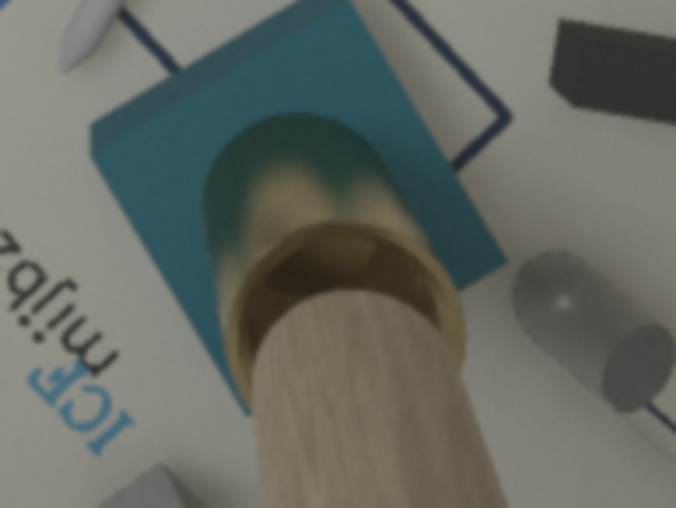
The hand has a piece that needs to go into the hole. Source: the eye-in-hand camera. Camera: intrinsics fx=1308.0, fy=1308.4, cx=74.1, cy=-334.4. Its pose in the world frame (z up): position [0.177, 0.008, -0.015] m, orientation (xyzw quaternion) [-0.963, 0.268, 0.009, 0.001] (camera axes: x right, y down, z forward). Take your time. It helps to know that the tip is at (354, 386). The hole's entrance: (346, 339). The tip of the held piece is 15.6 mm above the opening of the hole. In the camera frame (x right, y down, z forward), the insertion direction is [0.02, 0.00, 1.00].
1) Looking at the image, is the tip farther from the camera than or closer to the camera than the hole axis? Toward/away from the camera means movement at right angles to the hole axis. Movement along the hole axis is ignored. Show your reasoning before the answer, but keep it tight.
Tip at (354, 386), hole at (346, 339)
Gap along the axis ≈ 15.6 mm
Pushed straight in, it lands at (336, 333)
Its miss has a component of 9.4 px closer to the camera
Scale that way ≈ 6.12 px/mm
Offset = 9.4 / 6.12 = 1.5 mm
Answer: Closer
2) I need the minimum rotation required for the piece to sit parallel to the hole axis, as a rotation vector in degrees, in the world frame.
[2, 4, 0]
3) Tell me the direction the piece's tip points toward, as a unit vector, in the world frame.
[0.07, -0.03, -1.00]
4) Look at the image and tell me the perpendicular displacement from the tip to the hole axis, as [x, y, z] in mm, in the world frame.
[1.0, -1.8, 0.0]
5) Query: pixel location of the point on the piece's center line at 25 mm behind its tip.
(377, 491)
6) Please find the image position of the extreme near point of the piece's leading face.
(324, 301)
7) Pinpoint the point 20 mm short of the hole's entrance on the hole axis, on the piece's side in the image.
(372, 409)
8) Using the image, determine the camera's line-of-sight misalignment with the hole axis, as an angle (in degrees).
29 deg
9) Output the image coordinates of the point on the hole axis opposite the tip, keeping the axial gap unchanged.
(366, 393)
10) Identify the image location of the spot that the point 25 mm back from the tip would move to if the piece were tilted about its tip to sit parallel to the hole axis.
(391, 490)
